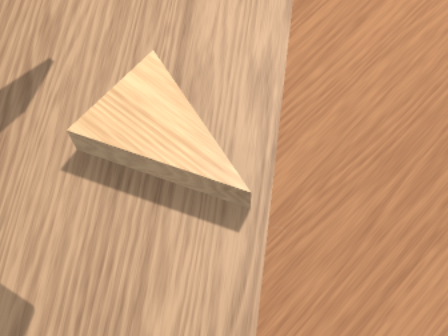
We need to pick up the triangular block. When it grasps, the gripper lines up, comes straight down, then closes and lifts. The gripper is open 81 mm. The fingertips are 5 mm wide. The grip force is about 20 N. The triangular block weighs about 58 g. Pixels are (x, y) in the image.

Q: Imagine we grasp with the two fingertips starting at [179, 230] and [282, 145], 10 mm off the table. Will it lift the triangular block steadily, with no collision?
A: Yes
